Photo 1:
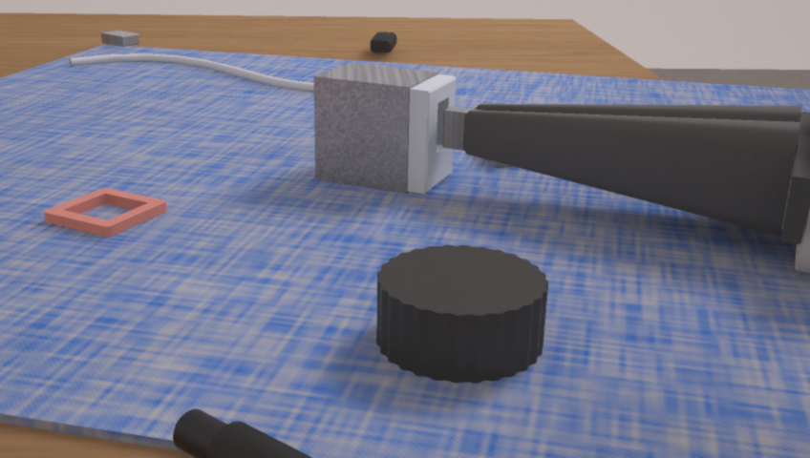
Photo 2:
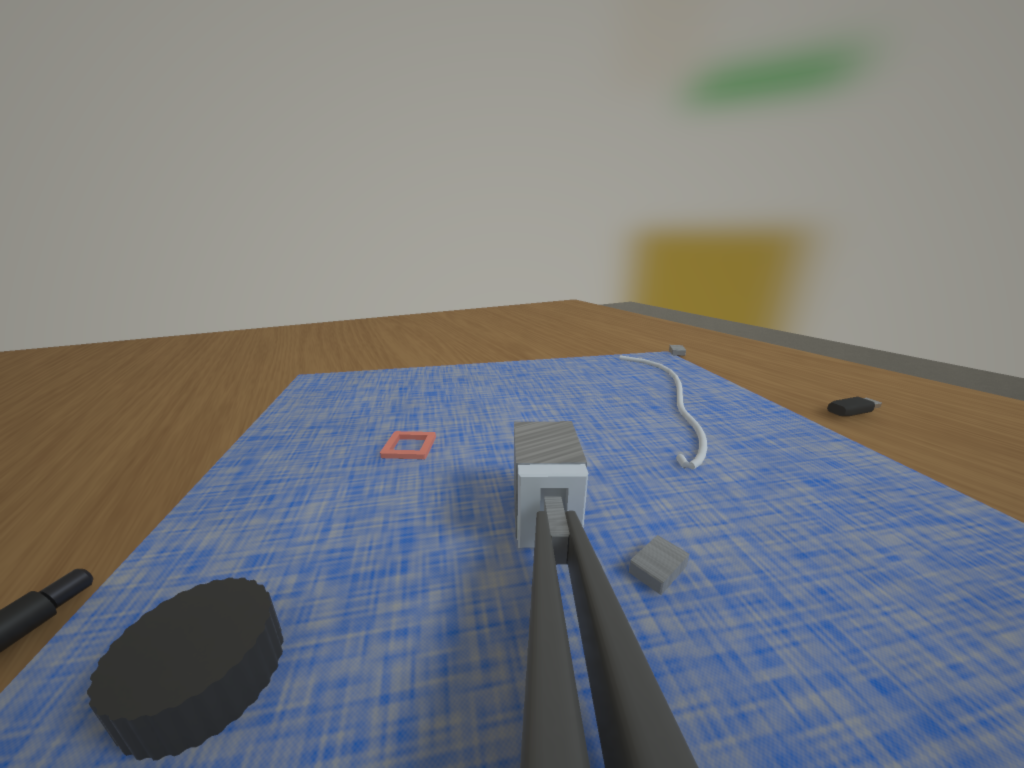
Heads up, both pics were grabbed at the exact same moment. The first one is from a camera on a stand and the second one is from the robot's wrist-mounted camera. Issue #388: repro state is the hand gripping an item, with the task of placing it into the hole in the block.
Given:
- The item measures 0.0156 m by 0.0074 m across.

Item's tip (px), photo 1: x=445, y=126
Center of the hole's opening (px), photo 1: x=442, y=124
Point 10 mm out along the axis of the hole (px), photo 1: x=465, y=127
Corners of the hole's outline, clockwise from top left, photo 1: x=437, y=103, x=448, y=96, x=447, y=145, x=436, y=153
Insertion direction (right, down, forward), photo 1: [-0.92, -0.16, 0.36]
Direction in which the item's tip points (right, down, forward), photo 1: [-0.92, -0.16, 0.35]
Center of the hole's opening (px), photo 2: x=553, y=506
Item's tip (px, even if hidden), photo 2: x=551, y=509
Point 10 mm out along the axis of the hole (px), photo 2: x=556, y=522
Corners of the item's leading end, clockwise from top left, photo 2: x=545, y=496, x=559, y=496, x=558, y=522, x=544, y=522
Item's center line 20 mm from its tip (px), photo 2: x=557, y=543
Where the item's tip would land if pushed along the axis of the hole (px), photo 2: x=551, y=507
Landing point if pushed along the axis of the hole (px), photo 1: x=441, y=126
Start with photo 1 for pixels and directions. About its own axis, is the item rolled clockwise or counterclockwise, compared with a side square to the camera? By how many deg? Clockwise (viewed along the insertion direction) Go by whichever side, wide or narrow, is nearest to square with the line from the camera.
Counterclockwise, 15.8 degrees
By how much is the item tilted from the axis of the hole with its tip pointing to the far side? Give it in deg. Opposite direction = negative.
-0.3
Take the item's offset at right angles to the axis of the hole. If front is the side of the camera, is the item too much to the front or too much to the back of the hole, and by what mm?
Too much to the front, 0.9 mm.
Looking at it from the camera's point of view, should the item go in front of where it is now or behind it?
behind
